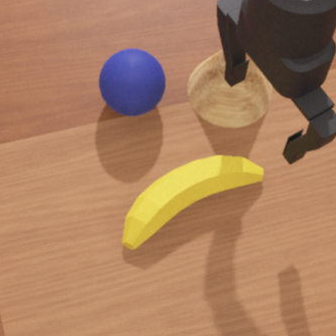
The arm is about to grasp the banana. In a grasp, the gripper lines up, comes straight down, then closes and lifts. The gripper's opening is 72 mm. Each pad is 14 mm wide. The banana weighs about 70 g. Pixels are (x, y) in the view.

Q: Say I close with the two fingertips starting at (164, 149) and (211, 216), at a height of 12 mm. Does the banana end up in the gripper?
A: Yes.
